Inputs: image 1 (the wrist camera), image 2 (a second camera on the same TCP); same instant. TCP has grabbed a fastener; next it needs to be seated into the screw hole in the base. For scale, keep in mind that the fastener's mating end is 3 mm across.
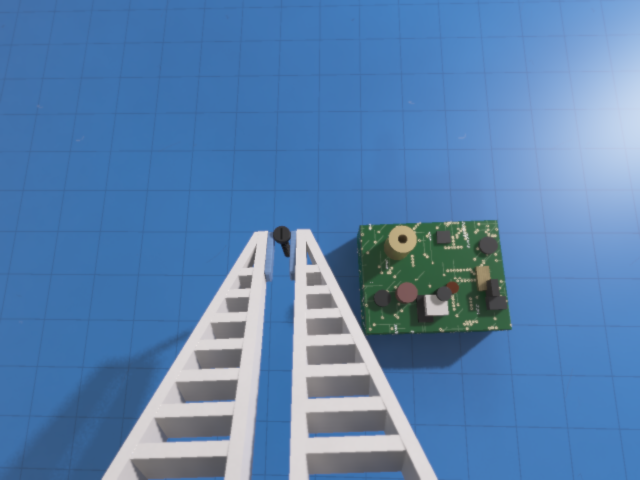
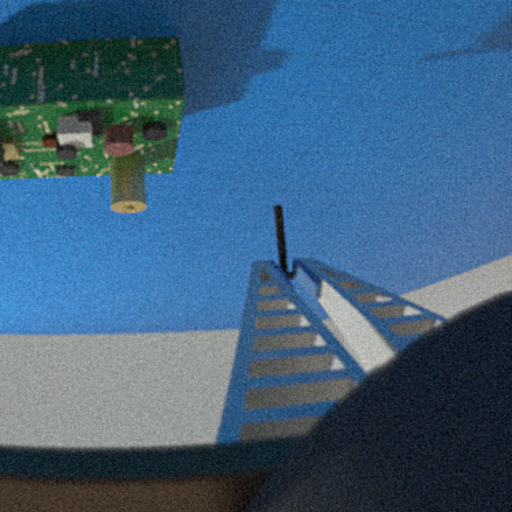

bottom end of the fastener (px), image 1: (288, 253)
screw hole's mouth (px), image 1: (402, 239)
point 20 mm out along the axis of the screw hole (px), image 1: (412, 224)
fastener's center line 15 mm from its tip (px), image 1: (283, 240)
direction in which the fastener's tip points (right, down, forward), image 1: [0.05, 0.33, 0.94]
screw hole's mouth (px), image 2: (128, 207)
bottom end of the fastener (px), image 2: (277, 205)
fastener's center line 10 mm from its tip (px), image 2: (281, 240)
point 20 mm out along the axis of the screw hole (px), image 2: (130, 275)
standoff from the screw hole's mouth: 2.3 mm
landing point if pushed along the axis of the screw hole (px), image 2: (276, 198)
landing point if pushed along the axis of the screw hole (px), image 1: (288, 255)
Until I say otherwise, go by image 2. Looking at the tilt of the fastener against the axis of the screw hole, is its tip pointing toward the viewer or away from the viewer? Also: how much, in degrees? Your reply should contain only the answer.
6 degrees toward
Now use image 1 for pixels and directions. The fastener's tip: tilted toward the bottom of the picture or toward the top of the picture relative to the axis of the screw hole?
down
